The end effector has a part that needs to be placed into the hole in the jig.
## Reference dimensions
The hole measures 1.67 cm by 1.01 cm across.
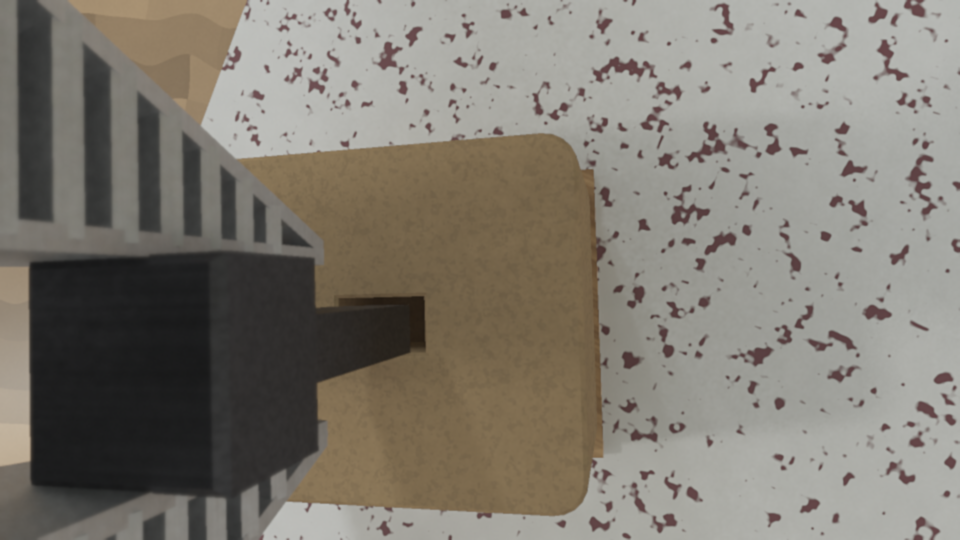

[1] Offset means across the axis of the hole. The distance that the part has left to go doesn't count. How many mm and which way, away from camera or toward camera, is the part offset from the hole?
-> 1 mm toward the camera.
